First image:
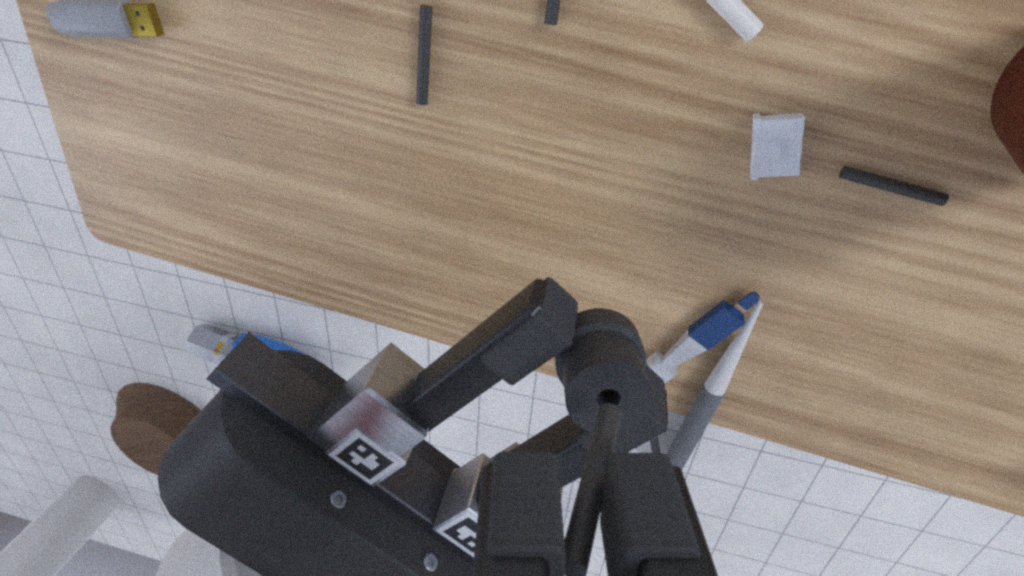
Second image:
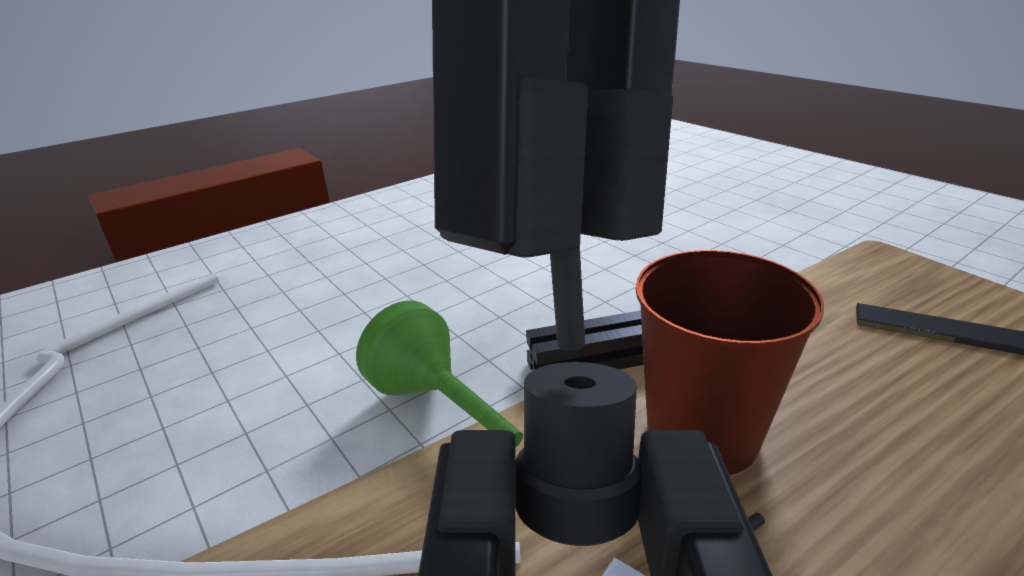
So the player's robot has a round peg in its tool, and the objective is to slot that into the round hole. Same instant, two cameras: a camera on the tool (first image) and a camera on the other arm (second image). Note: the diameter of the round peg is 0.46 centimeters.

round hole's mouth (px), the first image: (608, 399)
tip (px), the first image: (610, 412)
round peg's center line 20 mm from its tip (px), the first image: (591, 489)
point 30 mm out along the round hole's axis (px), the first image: (631, 501)
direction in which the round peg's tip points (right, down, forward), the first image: [0.29, -0.50, 0.81]
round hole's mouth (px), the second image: (579, 382)
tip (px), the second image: (571, 342)
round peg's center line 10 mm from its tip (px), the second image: (567, 290)
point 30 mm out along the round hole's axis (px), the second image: (584, 200)
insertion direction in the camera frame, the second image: [0.00, 0.97, 0.24]
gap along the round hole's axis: 6.7 mm
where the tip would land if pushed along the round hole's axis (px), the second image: (570, 380)
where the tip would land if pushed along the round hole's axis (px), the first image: (606, 393)
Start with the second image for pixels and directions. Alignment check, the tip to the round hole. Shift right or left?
right
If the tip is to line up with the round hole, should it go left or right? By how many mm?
1.6 mm right
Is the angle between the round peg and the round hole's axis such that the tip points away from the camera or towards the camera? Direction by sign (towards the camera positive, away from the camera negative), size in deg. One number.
-17.5
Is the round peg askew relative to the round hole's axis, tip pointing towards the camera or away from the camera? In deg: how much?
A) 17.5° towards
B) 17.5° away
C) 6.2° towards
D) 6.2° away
B
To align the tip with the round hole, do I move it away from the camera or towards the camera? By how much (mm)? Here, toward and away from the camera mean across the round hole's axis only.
0.5 mm towards
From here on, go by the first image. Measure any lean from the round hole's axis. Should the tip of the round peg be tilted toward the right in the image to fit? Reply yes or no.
no
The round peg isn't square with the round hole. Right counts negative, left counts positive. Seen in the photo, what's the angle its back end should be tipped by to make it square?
-17.4°
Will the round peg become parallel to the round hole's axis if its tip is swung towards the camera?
no
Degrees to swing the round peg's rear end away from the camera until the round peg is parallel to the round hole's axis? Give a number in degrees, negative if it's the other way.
-4.2
